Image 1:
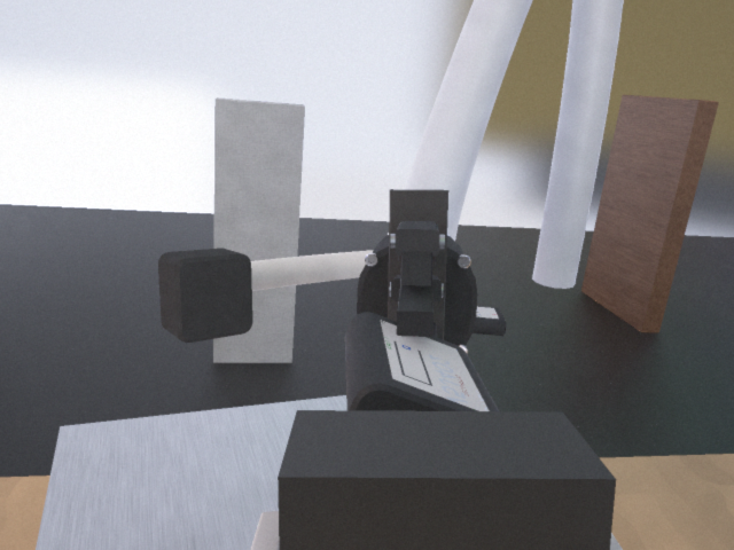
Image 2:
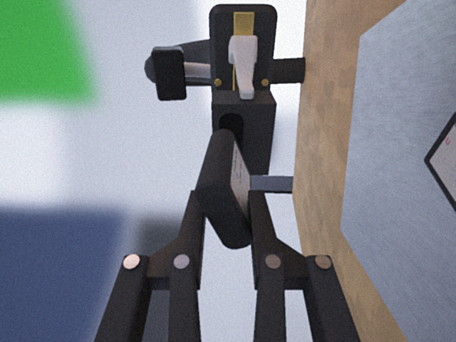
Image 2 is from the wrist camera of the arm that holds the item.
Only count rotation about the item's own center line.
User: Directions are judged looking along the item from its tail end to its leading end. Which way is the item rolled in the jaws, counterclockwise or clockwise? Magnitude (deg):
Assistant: 22.2° counterclockwise
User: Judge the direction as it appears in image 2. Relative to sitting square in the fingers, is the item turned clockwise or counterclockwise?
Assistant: Counterclockwise
